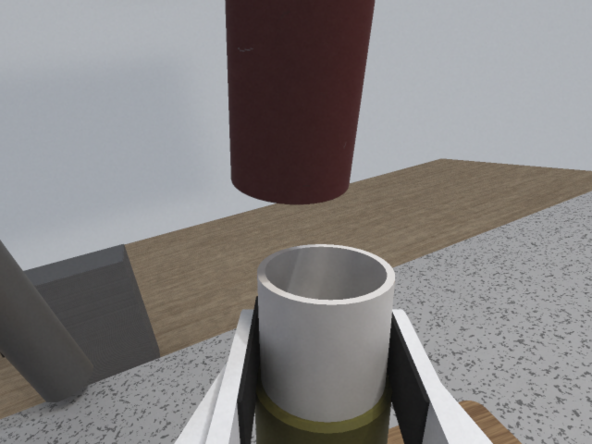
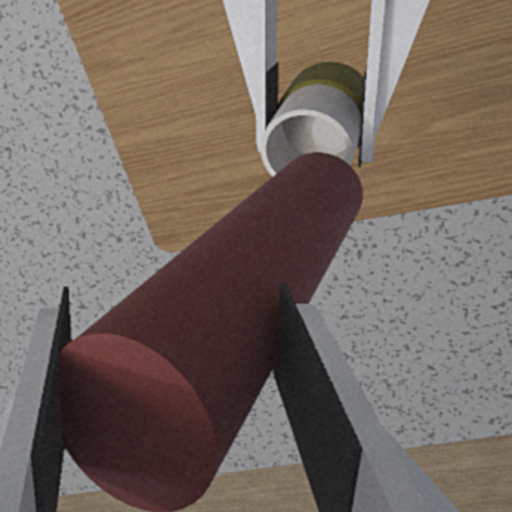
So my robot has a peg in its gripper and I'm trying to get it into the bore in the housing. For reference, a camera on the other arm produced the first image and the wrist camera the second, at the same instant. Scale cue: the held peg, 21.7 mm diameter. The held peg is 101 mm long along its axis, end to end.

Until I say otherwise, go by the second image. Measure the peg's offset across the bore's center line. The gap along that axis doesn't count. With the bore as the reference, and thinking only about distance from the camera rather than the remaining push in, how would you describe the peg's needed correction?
Closer to the camera

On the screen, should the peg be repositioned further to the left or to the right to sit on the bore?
It should be repositioned further to the left.

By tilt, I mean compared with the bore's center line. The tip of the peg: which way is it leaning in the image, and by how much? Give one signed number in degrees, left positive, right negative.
-7°

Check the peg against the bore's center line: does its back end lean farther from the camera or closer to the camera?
closer

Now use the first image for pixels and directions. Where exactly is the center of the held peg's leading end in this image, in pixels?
(290, 178)

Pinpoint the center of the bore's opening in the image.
(325, 269)

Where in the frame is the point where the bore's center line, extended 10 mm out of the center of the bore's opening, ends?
(326, 218)

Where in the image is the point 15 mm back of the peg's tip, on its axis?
(295, 93)

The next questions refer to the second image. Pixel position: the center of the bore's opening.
(305, 152)

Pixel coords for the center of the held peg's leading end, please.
(319, 192)

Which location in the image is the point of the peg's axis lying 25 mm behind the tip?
(295, 221)

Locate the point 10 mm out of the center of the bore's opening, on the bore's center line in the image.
(298, 166)

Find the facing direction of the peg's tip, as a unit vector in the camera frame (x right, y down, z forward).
[0.48, -0.21, 0.85]

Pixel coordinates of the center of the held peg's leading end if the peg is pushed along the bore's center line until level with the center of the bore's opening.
(328, 166)

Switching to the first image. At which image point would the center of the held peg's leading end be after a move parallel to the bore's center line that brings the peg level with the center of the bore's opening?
(290, 260)

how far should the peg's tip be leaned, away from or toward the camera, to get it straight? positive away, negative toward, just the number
-11°

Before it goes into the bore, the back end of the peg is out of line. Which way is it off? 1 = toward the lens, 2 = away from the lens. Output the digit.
1
